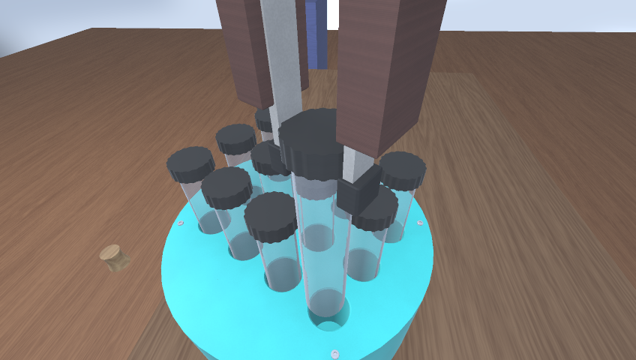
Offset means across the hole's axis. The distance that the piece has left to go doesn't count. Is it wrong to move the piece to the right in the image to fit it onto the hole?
No

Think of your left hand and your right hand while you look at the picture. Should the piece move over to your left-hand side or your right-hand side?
It should move over to the right-hand side.

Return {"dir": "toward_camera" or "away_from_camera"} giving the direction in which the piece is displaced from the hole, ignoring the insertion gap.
{"dir": "away_from_camera"}

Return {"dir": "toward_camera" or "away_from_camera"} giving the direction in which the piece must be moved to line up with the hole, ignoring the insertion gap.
{"dir": "toward_camera"}
